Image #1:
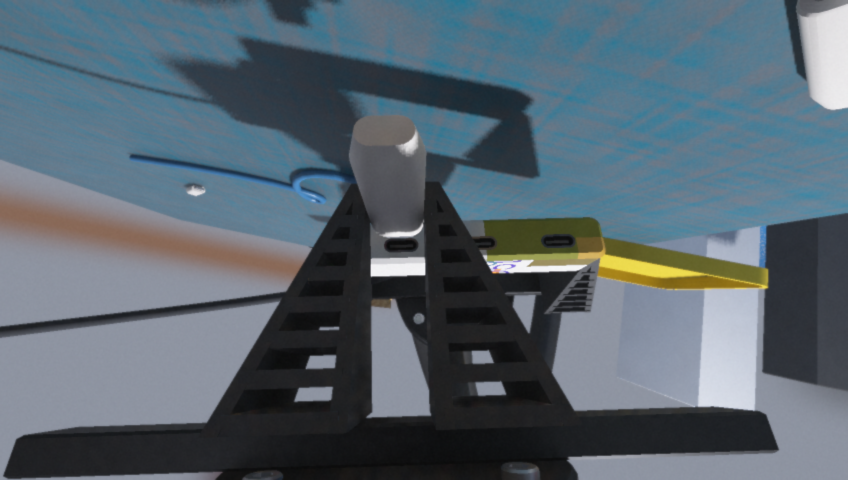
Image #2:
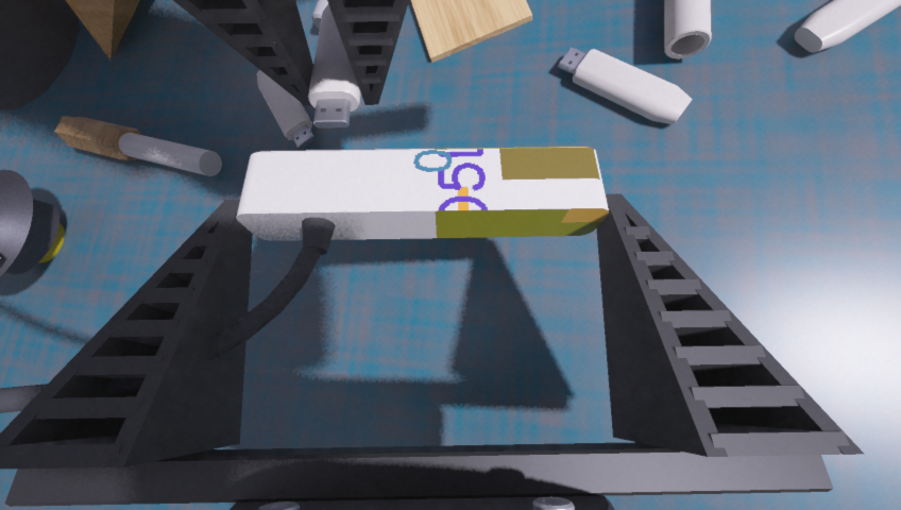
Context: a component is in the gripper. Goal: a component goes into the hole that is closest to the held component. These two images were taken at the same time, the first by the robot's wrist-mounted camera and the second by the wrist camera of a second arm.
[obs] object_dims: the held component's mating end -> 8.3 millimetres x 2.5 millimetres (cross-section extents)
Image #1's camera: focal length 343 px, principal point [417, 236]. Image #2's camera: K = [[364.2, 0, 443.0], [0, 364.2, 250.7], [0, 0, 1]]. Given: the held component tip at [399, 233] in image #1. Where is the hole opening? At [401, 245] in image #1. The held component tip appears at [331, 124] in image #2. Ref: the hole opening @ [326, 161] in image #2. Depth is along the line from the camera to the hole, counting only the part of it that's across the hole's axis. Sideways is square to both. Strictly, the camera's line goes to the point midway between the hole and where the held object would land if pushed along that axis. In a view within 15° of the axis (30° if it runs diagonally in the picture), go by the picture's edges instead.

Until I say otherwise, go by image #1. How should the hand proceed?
It's lined up and straight, so push it straight in.

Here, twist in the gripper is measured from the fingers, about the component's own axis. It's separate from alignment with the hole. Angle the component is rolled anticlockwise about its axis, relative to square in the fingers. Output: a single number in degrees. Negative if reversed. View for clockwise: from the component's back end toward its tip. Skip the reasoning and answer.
0
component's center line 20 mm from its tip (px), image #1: [394, 199]
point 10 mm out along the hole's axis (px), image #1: [399, 233]
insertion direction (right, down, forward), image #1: [0.00, 0.33, 0.94]
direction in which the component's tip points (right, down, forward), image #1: [0.00, 0.33, 0.94]
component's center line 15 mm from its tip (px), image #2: [337, 77]
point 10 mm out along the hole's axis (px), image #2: [331, 126]
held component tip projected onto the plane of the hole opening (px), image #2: [326, 160]
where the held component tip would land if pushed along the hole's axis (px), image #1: [400, 245]
